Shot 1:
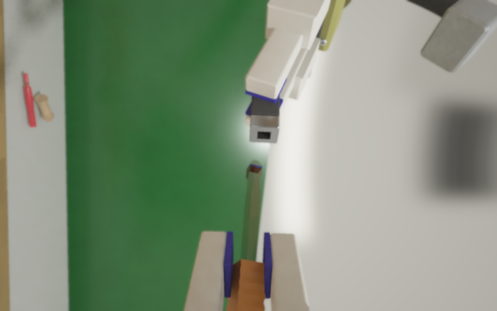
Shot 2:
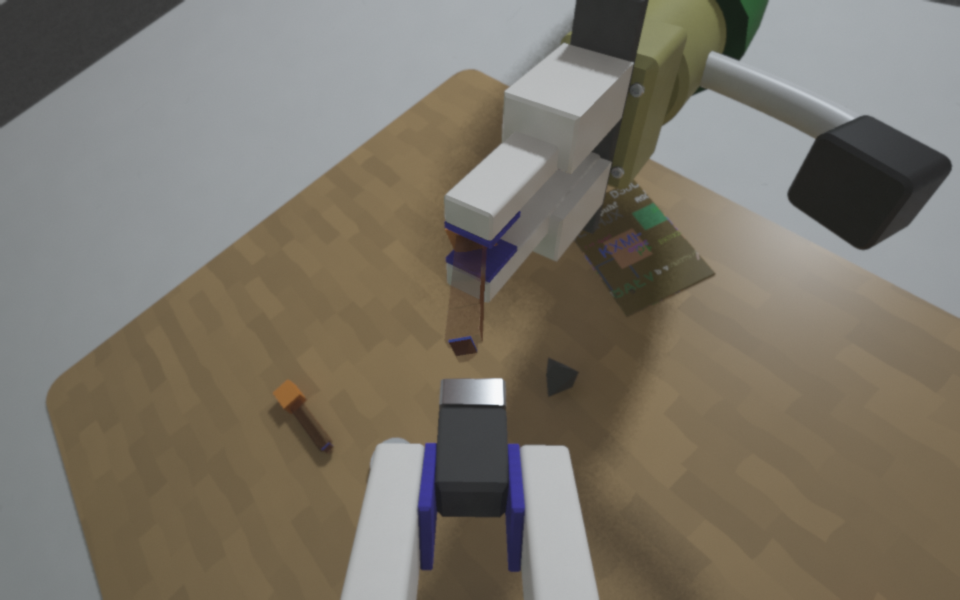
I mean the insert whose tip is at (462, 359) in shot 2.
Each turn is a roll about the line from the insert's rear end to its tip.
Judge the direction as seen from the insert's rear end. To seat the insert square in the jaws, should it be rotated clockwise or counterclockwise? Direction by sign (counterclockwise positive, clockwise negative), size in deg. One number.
18.4
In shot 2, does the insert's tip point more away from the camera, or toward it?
Toward
